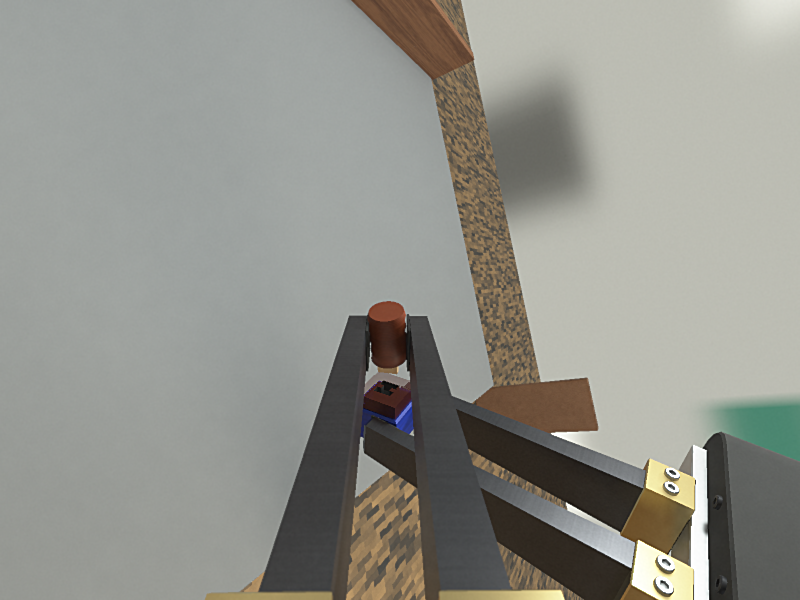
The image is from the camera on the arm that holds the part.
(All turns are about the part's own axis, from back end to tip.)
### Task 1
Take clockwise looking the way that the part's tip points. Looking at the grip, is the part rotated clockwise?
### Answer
Yes
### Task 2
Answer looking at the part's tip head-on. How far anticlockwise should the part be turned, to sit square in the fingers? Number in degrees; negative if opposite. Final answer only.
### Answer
-14
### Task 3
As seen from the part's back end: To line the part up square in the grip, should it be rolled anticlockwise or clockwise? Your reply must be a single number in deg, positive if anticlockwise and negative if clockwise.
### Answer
14
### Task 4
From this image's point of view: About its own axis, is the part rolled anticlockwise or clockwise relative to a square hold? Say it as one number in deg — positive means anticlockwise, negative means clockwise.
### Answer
-14
